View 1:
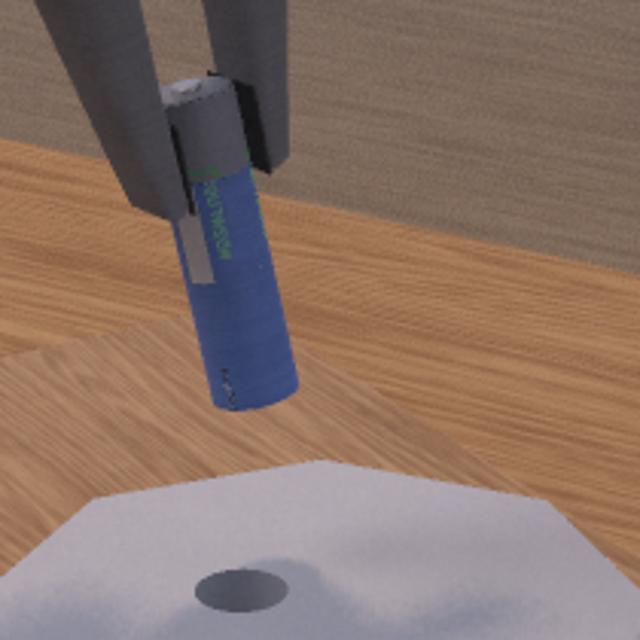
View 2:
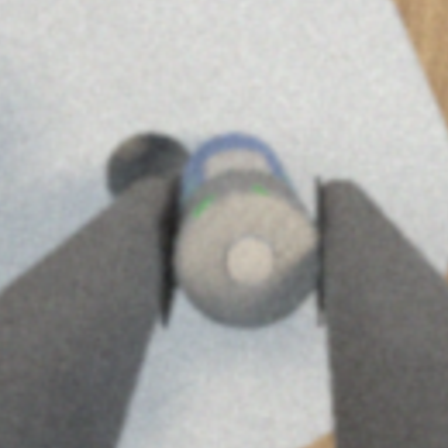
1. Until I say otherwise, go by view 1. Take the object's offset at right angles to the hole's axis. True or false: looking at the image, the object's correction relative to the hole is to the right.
False
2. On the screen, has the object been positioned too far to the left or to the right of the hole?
It has been positioned too far to the right.
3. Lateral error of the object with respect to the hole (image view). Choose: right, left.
Right
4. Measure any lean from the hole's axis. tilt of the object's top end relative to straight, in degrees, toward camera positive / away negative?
-3°
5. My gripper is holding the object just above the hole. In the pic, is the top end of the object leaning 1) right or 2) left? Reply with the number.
2
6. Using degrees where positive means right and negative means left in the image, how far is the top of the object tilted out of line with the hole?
-11°
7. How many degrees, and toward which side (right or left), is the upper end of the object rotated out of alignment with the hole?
11° to the left
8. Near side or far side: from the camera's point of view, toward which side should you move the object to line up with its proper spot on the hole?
Near side
